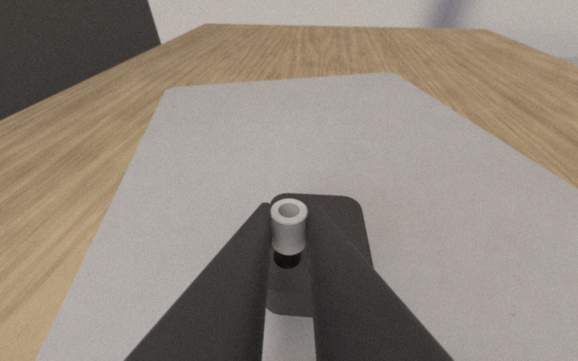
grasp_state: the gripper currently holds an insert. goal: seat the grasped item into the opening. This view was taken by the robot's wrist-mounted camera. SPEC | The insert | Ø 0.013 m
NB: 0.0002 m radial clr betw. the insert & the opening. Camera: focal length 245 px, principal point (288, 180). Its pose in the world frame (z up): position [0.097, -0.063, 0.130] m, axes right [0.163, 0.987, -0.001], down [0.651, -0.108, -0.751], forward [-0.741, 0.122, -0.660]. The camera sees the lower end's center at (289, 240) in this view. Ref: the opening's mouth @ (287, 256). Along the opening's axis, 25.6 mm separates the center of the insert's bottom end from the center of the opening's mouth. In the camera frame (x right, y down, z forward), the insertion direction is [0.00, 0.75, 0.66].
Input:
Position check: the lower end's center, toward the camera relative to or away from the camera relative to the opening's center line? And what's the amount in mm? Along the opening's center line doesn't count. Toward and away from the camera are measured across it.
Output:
Toward, 9.2 mm
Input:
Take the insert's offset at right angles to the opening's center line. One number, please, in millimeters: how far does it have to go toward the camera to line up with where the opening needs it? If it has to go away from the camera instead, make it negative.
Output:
-9.2 mm
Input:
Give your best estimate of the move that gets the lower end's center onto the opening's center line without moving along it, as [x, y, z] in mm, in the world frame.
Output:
[-9.2, 0.7, 0.0]
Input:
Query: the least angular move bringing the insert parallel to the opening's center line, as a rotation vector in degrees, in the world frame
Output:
[1, 6, 0]
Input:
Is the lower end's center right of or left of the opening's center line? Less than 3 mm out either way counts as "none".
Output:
none
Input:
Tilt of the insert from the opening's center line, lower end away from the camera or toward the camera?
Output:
Toward
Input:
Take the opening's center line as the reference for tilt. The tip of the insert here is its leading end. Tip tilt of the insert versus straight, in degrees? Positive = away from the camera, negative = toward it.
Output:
-6°
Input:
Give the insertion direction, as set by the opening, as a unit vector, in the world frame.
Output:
[0.00, 0.00, -1.00]
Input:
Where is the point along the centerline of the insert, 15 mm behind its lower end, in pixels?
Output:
(288, 211)
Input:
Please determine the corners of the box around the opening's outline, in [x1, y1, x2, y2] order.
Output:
[273, 243, 301, 269]
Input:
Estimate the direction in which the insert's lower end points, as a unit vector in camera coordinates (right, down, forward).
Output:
[0.00, 0.81, 0.58]
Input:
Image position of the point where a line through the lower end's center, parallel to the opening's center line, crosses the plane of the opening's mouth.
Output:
(289, 274)
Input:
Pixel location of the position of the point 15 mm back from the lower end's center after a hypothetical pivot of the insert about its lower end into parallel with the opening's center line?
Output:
(289, 214)
